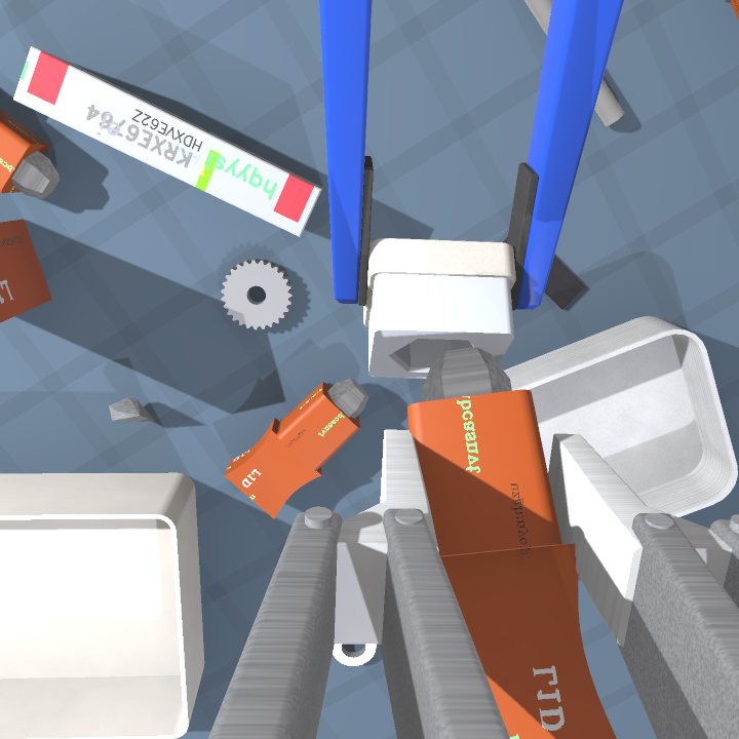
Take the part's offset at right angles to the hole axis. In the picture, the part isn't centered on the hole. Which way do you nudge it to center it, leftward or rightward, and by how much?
Leftward, 6 mm
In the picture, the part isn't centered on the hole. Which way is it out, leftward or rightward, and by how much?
Rightward, 6 mm
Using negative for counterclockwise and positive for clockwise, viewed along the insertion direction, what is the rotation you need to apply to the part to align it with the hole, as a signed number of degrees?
+11.9°
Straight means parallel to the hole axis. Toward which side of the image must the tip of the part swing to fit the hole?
Right
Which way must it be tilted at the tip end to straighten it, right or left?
right
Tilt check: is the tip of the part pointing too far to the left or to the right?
left
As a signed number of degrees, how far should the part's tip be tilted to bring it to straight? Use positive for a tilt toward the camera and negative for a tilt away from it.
-2.7°
